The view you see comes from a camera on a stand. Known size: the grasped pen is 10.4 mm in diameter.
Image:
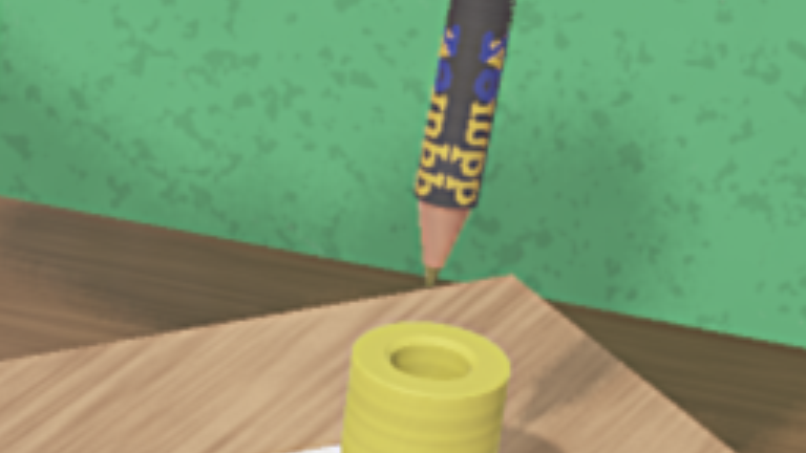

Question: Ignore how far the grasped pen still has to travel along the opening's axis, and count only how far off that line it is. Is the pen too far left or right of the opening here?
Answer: left

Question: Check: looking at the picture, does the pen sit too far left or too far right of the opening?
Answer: Too far left

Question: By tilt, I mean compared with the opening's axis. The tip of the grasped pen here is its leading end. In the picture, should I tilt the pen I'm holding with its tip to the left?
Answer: No

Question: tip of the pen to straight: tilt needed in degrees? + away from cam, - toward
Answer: +8°

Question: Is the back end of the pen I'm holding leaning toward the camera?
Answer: No.

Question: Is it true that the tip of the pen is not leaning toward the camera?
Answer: No
